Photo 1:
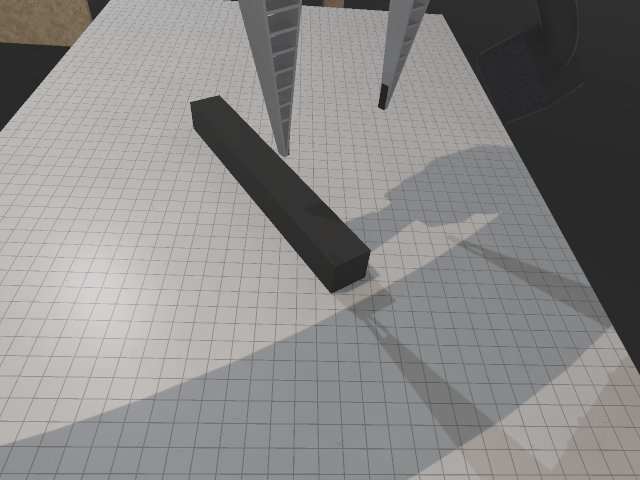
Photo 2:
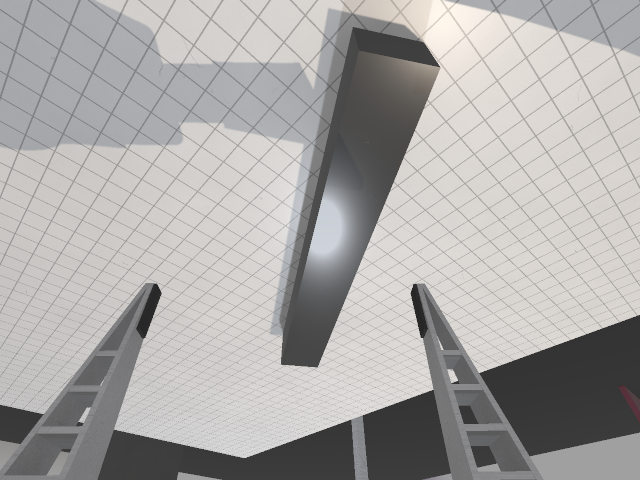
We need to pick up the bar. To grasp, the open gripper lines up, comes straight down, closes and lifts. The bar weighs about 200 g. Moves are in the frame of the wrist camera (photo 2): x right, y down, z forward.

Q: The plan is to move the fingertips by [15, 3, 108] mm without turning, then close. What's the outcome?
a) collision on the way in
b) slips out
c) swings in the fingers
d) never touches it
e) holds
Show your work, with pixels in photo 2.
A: Open fingertips: [253, 271] and [393, 271]
Their height above the table: 9 mm
Way in: clear.
The fingers overlap it by 20 mm from their tips.
Width at the pads: 31 mm
Once gripped, the pads press on it about 10° from head-on.
Weight: about 200 g
Center of mass: [329, 255], 23 mm horizontally from the middle of where it's gripped
The pads can hold that.
Answer: e

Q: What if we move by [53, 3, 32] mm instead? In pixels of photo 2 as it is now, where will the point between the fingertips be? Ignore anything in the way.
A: [406, 285]

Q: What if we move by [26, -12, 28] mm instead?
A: [348, 253]
